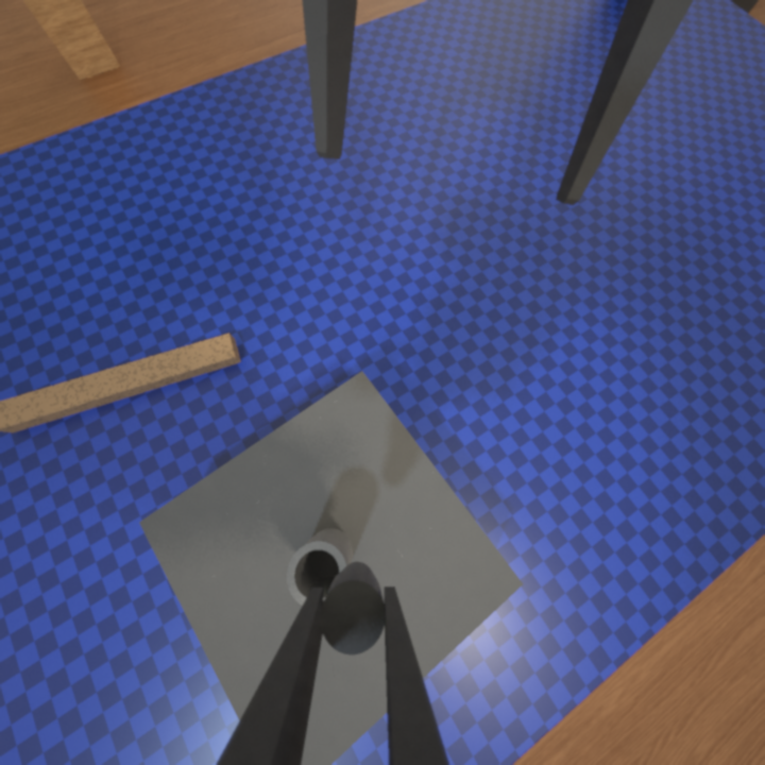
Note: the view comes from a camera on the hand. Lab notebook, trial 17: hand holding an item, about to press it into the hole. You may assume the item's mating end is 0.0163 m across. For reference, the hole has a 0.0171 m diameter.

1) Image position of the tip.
[356, 580]

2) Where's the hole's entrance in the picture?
[317, 574]

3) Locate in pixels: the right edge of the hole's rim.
[339, 574]

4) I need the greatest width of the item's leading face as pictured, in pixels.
39 px

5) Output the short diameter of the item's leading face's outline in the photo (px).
34 px

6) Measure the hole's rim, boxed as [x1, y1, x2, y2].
[294, 549, 339, 599]

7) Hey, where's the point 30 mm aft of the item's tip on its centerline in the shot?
[353, 613]

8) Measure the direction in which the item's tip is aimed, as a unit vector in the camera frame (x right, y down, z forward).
[-0.04, 0.27, 0.96]

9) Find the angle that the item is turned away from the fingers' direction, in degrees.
18.6°

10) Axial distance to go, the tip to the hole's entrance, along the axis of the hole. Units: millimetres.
Hard to tell when looking along the axis: probably 0 to 15 mm. A look from the side would settle it.

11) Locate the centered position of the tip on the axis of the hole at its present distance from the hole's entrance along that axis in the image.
[312, 581]

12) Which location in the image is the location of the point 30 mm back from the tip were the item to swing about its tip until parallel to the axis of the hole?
[352, 610]

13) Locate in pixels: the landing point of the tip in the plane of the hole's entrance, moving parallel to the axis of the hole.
[357, 573]

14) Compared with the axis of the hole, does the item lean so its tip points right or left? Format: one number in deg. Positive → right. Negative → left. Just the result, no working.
-0.4

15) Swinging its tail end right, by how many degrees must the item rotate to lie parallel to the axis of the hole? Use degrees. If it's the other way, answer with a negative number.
-0.4

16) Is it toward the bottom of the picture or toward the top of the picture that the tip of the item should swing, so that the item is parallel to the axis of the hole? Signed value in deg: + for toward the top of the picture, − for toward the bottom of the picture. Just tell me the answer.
-1.5

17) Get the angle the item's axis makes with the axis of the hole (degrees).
1.5°
